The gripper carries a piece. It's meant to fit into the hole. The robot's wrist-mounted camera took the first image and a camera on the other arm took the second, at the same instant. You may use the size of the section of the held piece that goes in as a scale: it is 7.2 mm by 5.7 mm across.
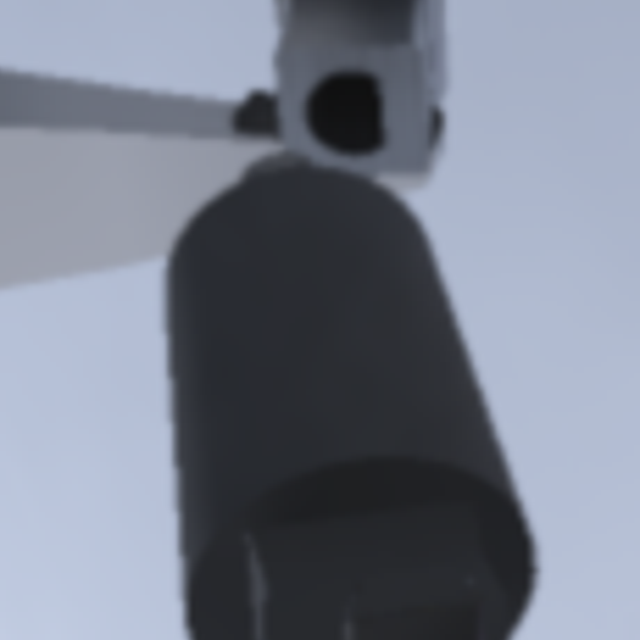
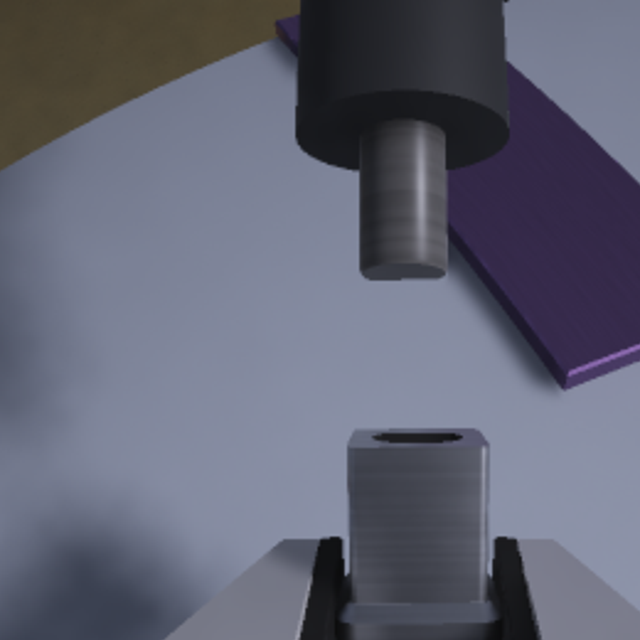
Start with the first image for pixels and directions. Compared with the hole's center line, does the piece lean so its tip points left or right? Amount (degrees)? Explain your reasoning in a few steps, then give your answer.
Tip at (283, 192)
30 mm back along its center line: (336, 450)
If it were straight, that would be at (234, 462)
The difference has a component of 98.9 px right
At about 17.9 px/mm, that's 98.9 / 17.9 = 5.5 mm
Its tail end leans asin(5.5 / 30) = 11° that way, so its tip points left
Final answer: Left, 11°

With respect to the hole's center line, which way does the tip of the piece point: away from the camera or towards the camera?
Away
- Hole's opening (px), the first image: (353, 114)
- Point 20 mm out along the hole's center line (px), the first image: (338, 245)
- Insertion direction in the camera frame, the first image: [-0.07, -0.54, 0.84]
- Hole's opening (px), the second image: (417, 437)
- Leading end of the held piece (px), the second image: (403, 274)
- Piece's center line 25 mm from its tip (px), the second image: (401, 20)
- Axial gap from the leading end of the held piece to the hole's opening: 14.3 mm
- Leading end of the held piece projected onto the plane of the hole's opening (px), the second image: (404, 444)
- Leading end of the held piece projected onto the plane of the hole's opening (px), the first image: (299, 103)

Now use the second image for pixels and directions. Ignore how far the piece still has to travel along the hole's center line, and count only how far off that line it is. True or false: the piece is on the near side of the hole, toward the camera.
True

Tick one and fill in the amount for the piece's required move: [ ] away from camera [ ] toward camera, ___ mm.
Away from camera, 4.3 mm

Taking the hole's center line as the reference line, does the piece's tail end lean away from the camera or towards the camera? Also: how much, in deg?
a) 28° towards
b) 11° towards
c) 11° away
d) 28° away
c

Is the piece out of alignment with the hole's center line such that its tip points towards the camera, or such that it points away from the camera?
Towards
